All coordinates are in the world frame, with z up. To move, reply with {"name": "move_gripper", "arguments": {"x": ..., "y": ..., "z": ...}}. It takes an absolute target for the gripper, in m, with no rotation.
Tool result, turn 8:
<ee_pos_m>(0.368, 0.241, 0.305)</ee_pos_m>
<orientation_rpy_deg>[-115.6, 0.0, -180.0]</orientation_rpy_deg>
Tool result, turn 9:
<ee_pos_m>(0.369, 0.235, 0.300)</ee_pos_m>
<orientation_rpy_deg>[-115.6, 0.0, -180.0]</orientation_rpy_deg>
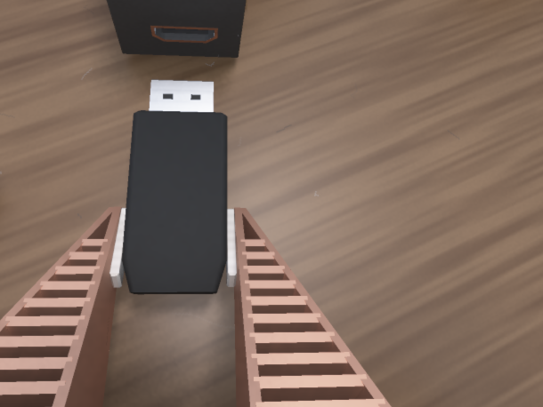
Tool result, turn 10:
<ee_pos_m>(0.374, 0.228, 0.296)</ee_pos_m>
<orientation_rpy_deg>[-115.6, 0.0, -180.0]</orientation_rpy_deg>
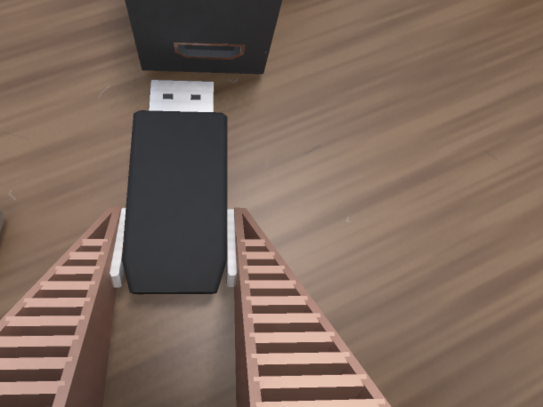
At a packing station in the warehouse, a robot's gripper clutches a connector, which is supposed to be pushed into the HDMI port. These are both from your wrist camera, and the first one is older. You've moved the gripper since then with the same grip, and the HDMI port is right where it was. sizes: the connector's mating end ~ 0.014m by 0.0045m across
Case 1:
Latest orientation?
[-115.6, 0.0, -180.0]

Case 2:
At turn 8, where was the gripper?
(0.368, 0.241, 0.305)
